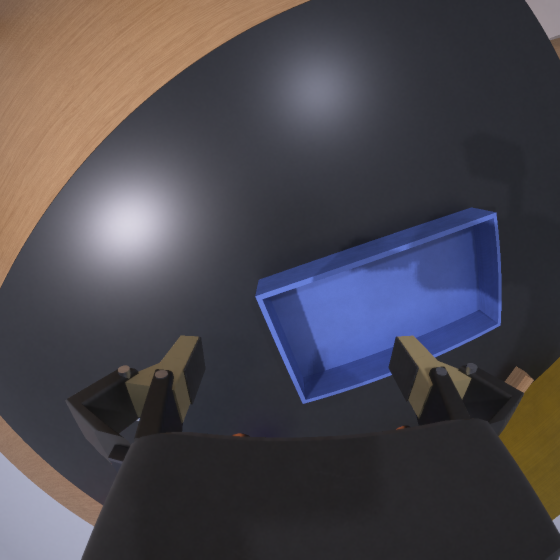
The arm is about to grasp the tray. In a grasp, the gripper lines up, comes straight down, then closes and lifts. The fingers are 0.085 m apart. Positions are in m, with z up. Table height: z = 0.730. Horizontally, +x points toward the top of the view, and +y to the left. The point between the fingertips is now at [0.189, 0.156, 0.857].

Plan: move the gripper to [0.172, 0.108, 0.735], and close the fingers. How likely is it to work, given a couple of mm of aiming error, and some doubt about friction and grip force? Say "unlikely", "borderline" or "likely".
unlikely

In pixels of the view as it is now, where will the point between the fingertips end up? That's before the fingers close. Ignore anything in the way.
[343, 289]

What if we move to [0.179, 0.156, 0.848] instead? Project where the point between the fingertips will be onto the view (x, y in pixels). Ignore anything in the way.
[298, 361]

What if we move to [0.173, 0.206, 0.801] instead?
[214, 325]

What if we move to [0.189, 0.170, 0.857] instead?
[266, 355]

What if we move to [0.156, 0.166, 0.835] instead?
[276, 381]

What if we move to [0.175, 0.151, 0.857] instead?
[309, 379]

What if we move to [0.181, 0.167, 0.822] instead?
[275, 331]

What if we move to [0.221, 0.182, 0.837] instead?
[240, 270]

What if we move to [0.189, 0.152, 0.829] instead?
[304, 324]
